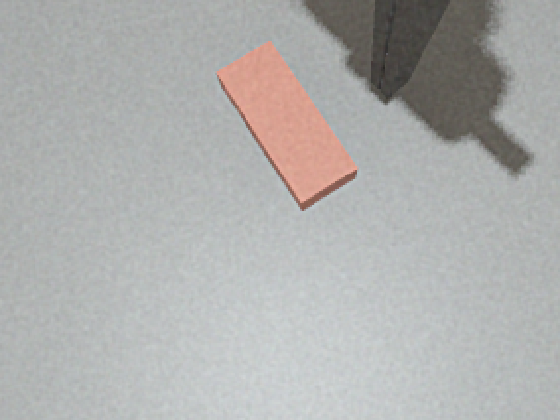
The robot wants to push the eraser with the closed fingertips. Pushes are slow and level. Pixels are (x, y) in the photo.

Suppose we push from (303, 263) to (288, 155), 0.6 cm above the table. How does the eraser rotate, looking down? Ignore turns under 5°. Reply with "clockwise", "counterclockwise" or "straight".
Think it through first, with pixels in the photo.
In the photo, it goes mostly up.
The center of mass is at (286, 125).
The push's line passes through the center of mass.
Pushing up, through the center of mass, slides it with almost no turn.
Answer: straight
